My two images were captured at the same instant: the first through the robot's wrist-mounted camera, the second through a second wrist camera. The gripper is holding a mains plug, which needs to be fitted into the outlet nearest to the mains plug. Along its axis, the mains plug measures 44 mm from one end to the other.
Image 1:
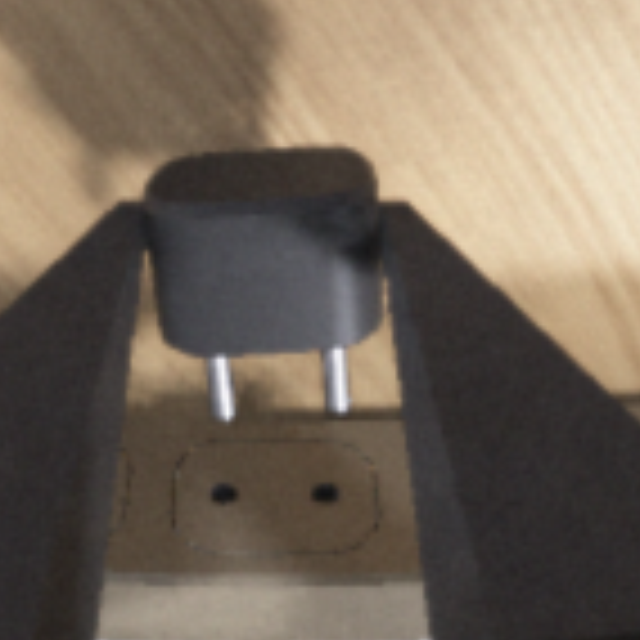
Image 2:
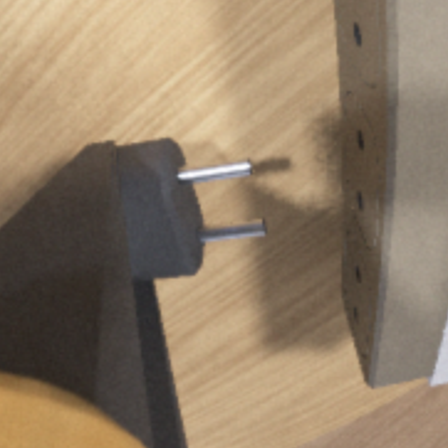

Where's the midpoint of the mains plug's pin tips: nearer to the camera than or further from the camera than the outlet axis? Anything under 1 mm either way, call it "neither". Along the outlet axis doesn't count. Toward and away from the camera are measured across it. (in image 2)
Nearer
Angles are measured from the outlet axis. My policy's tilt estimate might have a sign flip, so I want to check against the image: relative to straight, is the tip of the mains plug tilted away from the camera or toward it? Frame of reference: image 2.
The tip is tilted toward the camera.
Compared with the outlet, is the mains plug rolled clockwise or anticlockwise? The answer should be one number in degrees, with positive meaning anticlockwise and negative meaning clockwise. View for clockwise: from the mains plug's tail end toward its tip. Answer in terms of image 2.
0
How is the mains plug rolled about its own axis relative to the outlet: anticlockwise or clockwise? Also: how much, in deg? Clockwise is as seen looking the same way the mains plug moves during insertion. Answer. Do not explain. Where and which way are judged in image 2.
0 deg
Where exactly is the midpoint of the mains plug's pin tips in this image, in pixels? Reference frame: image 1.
[280, 409]
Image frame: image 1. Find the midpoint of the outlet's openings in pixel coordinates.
[274, 494]
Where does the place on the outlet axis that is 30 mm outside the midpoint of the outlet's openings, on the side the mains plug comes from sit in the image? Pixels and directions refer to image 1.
[276, 377]
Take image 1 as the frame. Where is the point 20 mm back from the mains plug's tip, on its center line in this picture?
[271, 309]
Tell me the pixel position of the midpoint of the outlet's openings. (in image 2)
[360, 171]
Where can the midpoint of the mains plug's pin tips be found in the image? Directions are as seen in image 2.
[259, 197]
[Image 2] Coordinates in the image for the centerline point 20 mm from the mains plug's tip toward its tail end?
[179, 208]
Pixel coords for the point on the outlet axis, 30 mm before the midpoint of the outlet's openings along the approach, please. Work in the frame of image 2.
[244, 190]
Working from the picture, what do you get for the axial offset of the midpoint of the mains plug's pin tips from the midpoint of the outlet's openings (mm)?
26.7
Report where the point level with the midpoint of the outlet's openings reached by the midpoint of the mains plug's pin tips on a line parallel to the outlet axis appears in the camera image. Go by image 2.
[365, 179]
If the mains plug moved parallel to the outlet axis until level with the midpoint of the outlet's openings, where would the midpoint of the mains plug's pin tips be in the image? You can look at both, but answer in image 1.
[279, 511]
